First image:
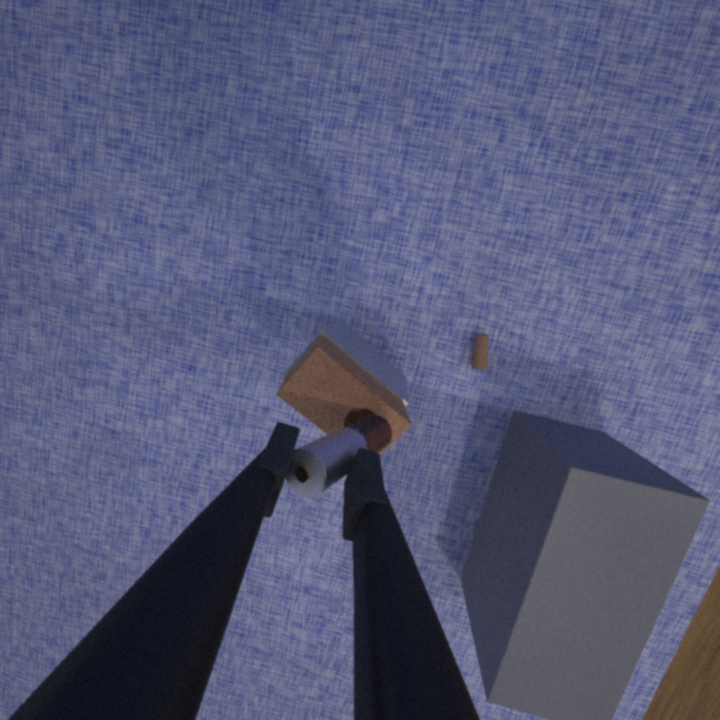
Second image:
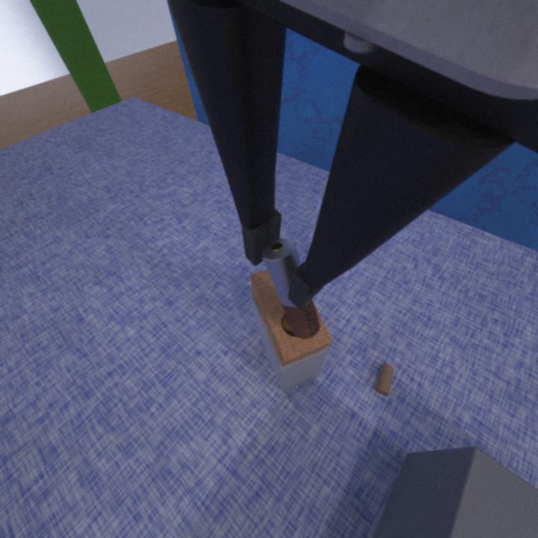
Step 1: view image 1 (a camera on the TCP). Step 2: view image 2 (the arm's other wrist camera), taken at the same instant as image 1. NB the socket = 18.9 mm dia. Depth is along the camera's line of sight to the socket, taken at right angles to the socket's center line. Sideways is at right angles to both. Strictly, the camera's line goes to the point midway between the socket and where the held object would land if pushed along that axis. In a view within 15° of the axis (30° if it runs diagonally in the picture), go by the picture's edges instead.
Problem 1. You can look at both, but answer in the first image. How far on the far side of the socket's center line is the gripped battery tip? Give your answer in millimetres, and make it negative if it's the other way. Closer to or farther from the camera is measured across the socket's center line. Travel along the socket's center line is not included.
2
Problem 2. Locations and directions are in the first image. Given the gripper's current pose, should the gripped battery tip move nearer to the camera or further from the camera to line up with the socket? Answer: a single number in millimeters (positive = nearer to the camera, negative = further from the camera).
2
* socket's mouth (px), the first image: (361, 424)
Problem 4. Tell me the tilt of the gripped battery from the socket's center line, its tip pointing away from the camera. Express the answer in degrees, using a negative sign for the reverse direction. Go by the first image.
16
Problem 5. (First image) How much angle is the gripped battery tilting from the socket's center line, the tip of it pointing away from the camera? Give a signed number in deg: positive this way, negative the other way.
16
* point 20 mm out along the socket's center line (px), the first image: (362, 443)
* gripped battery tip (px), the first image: (376, 431)
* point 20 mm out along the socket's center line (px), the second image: (298, 313)
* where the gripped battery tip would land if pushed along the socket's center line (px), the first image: (375, 426)
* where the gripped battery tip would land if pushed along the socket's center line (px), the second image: (305, 329)
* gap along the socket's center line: 6 mm
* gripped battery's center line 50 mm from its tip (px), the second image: (285, 270)
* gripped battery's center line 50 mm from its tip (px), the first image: (325, 460)
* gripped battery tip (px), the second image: (306, 327)
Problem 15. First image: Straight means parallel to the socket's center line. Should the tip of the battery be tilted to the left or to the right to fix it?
The tip should be tilted to the left.
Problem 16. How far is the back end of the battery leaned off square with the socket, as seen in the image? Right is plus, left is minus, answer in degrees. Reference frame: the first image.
-26°
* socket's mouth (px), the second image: (295, 322)
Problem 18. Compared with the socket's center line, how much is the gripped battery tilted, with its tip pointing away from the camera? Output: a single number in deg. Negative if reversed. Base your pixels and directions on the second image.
-14
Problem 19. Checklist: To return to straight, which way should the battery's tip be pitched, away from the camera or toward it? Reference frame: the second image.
The tip should be pitched 14° away from the camera.
